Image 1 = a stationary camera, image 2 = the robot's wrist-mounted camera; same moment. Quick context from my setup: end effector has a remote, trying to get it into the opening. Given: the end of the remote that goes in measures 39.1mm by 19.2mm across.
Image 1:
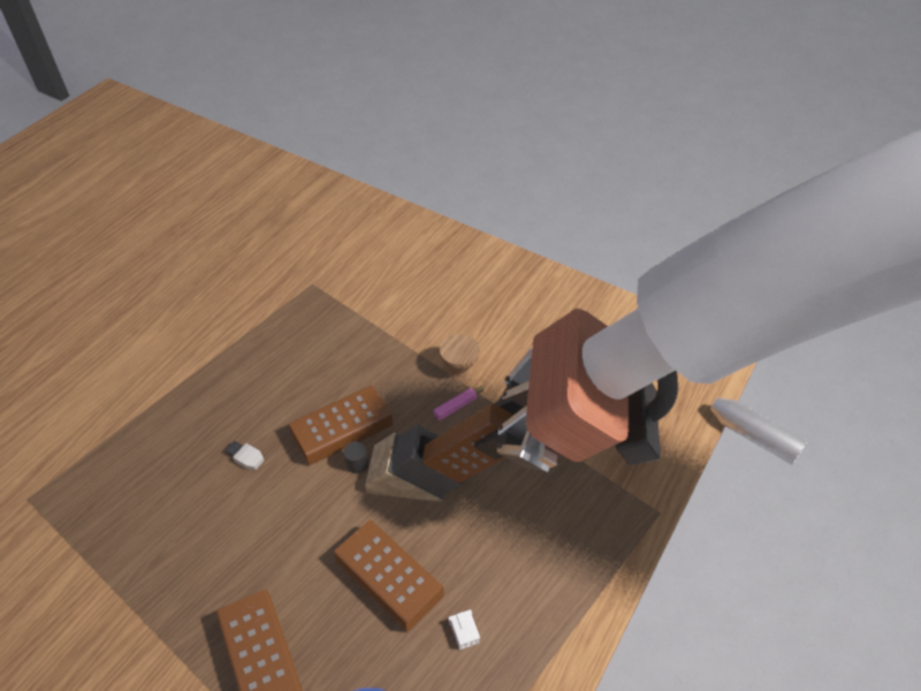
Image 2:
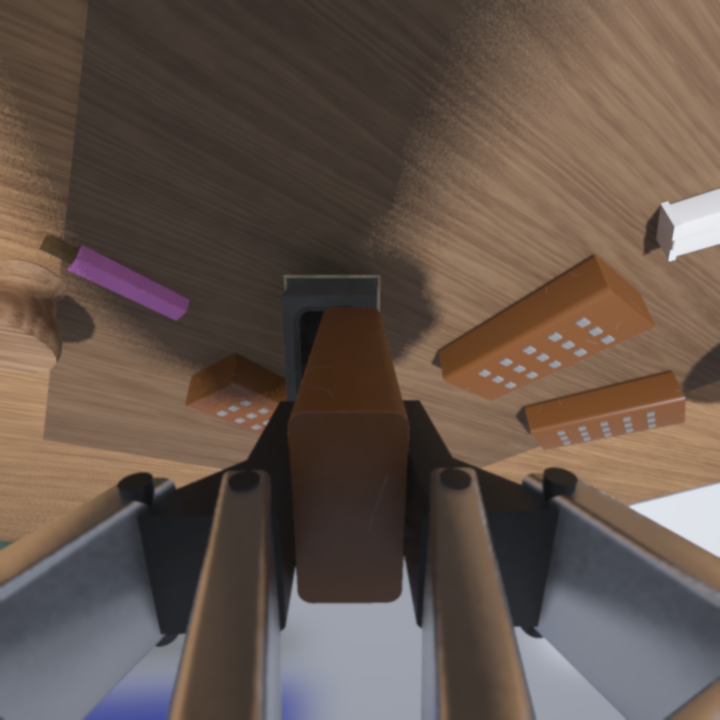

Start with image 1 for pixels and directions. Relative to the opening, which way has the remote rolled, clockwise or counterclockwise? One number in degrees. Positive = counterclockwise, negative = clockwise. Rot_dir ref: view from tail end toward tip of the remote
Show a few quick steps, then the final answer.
Across its tip, its midline runs from [423, 453] to [462, 473]
Matched to the opening, that would run from [423, 453] to [462, 473]
So it's rolled about 0°
So: 0

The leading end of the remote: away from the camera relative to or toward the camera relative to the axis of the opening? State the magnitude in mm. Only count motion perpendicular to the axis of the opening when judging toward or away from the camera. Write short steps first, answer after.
Image 1: tip at [443, 463], opening at [440, 454]
Image 2: tip at [352, 362], opening at [330, 368]
Let g be the gap along the axis, d the offset away from image 1's camera, and s the offset downward in image 1
s ≈ 7.2 mm
In image 1 it looks -1.7 mm out along the axis: 0.7 g + 0.71 d - 0.01 s = -1.7
In image 2 it looks -3.2 mm out along the axis: 0.34 g - 0.52 d - 0.78 s = -3.2
Solving: g = 1.4 mm, d = -3.7 mm
So: Toward, 3.7 mm
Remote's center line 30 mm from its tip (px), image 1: [466, 449]
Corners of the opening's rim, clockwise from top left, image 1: [422, 432], [461, 454], [458, 476], [418, 454]
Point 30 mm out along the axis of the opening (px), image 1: [464, 440]
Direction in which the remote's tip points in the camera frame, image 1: [-0.63, 0.45, 0.64]
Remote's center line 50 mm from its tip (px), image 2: [350, 430]
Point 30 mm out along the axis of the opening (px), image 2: [326, 404]
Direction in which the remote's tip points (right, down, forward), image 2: [-0.01, -0.32, 0.95]
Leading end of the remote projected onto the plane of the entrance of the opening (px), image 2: [351, 361]
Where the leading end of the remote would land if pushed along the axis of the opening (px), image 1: [442, 464]
